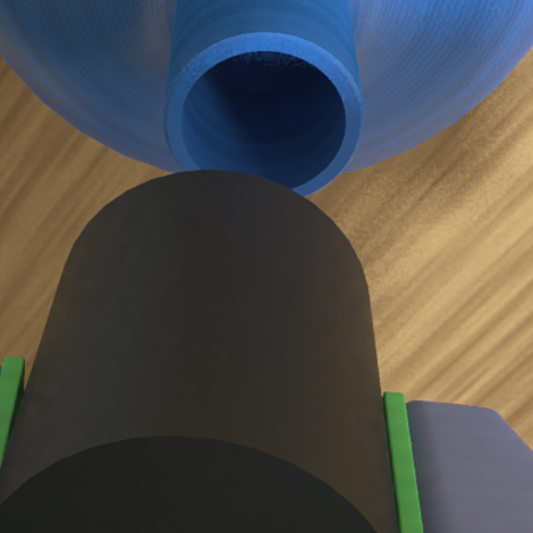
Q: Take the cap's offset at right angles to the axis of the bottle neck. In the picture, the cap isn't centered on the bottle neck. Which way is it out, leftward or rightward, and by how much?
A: Leftward, 3.0 mm
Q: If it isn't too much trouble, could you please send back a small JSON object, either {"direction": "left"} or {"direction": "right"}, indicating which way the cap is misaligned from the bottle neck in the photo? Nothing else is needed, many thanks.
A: {"direction": "left"}
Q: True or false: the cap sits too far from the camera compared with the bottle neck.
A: True
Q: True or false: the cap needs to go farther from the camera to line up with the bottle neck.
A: False
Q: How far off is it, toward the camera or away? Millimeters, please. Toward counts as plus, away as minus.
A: -2.0 mm
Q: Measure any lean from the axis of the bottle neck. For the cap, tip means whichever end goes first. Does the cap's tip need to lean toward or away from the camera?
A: It needs to lean toward the camera.
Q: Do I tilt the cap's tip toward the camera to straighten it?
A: Yes.
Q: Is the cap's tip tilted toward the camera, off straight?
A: No.
